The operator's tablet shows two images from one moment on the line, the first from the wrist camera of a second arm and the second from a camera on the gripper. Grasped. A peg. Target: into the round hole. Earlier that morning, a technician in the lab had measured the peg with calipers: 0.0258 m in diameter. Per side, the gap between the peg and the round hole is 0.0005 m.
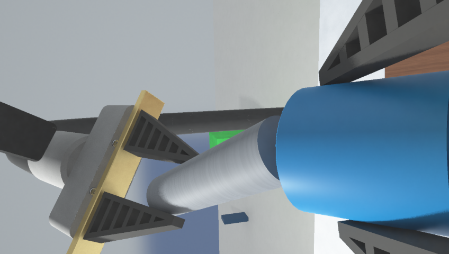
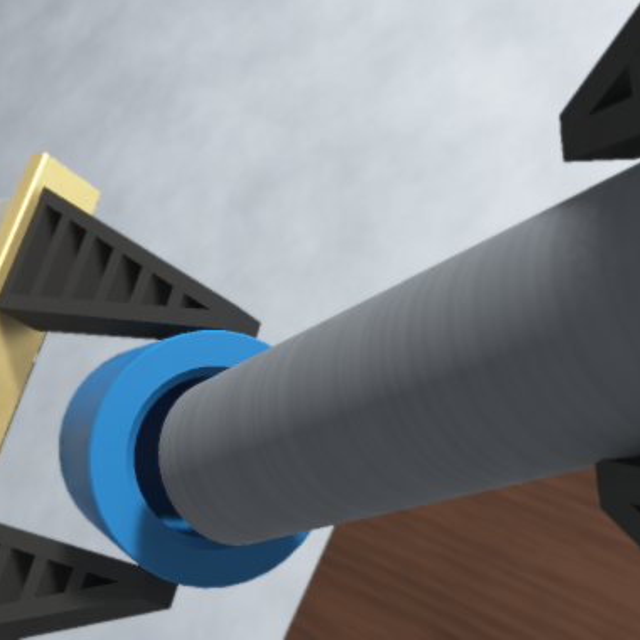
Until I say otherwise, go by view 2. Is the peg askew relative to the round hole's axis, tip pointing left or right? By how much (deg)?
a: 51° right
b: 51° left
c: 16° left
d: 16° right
c
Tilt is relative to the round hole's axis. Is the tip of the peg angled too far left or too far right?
Too far left
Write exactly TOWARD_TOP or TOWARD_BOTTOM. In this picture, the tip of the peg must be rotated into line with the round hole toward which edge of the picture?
TOWARD_TOP
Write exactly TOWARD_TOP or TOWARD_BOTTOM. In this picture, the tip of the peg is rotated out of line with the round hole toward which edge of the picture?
TOWARD_BOTTOM
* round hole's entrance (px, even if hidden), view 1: [310, 148]
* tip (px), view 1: [285, 148]
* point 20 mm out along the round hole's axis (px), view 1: [263, 147]
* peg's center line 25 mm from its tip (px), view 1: [244, 164]
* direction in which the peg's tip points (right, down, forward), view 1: [0.56, -0.33, -0.76]
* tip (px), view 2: [232, 459]
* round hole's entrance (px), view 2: [215, 456]
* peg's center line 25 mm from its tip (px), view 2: [324, 426]
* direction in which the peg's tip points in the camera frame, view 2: [-0.51, 0.36, 0.78]
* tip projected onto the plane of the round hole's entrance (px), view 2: [216, 456]
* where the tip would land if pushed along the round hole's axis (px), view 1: [310, 149]
